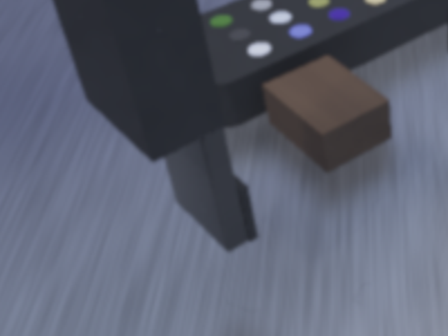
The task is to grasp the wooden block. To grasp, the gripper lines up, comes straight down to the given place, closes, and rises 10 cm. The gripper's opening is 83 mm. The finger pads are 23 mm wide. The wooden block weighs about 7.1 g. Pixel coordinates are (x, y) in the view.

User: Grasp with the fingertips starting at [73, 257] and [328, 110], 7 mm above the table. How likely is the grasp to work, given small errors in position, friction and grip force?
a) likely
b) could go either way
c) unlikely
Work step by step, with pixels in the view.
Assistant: Way in: a finger hits the wooden block at [307, 73].
Answer: c
